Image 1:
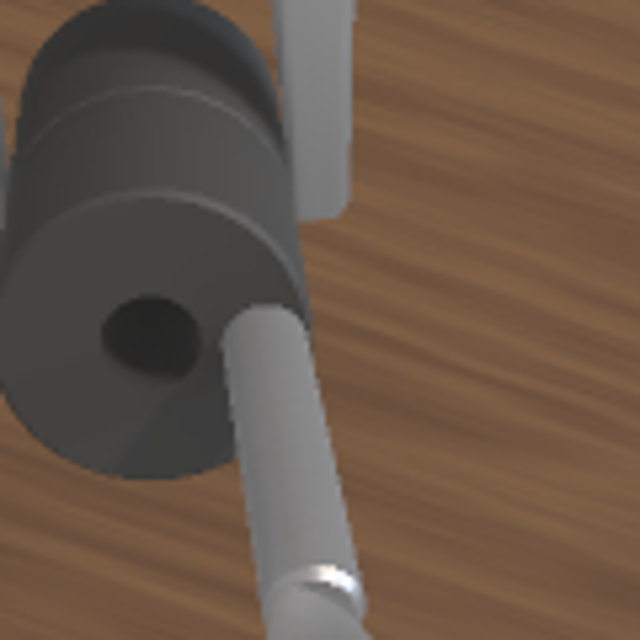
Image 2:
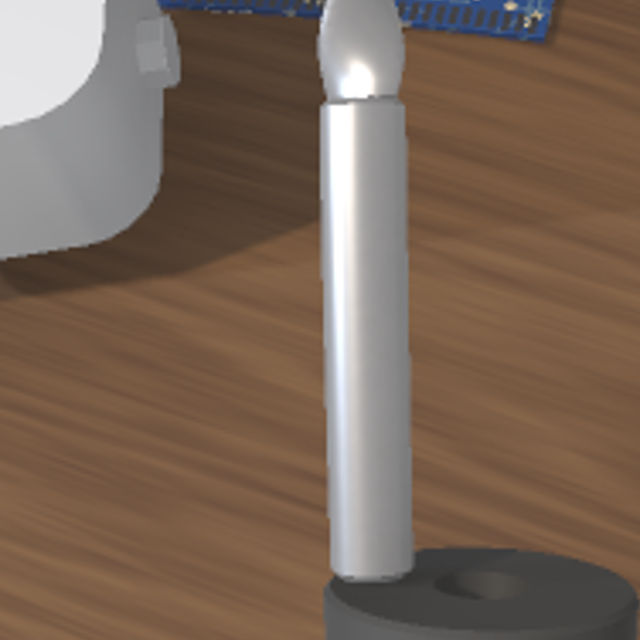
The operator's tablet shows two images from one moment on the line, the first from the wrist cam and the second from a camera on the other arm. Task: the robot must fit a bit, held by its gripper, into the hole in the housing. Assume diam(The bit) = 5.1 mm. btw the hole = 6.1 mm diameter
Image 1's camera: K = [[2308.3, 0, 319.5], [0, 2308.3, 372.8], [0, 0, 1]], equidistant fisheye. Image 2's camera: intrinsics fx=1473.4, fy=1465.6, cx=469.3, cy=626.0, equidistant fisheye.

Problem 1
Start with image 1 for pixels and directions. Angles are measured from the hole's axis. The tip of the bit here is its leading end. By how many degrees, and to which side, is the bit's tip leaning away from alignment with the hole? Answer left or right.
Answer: 2.0 degrees, left
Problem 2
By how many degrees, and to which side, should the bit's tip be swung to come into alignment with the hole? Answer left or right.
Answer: 2.0 degrees, right
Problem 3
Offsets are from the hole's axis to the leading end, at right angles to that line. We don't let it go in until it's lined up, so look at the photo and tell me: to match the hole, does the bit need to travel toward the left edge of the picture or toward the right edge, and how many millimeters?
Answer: Toward the left edge, 6.8 mm
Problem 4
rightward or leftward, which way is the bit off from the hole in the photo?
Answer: rightward
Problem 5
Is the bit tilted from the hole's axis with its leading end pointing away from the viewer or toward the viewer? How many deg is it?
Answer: toward, 1.6°
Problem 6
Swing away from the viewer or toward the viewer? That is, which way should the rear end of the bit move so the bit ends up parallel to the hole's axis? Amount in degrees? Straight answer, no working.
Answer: toward, 1.6°
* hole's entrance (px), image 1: [150, 342]
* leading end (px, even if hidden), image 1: [263, 339]
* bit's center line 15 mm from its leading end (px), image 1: [287, 467]
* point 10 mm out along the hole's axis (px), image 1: [151, 420]
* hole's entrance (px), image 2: [482, 585]
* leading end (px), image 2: [372, 575]
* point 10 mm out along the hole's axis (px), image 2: [486, 426]
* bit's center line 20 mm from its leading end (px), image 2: [364, 250]
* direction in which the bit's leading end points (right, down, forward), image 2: [0.01, 0.96, 0.28]
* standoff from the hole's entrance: 0.5 mm
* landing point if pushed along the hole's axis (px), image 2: [372, 583]
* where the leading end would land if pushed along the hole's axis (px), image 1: [263, 335]
